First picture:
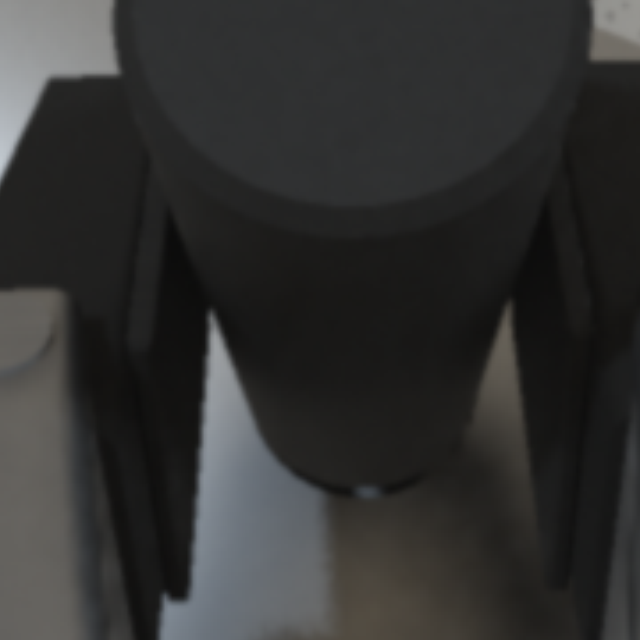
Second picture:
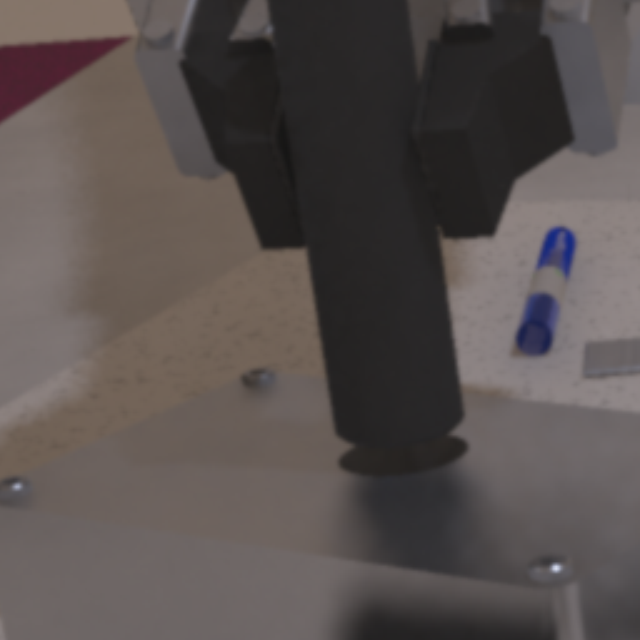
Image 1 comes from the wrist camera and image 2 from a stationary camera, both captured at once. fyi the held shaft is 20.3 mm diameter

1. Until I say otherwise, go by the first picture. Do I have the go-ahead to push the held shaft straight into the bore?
Yes. It's lined up and straight, so slide it straight in.

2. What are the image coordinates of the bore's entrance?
[362, 376]

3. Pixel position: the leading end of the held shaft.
[361, 366]

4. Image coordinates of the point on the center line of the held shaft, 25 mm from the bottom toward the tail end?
[359, 293]

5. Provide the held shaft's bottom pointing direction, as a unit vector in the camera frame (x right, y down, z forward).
[0.00, 0.42, 0.91]

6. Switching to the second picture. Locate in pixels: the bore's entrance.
[403, 454]

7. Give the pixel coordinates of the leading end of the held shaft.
[400, 428]

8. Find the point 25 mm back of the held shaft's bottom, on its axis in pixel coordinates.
[377, 273]

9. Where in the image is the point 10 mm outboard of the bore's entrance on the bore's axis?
[394, 393]

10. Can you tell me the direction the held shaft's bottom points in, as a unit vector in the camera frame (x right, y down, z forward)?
[0.08, 0.92, 0.39]

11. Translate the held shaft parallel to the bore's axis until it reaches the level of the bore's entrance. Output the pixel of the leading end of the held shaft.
[404, 454]

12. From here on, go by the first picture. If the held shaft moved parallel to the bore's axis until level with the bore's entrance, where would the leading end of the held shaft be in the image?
[361, 376]
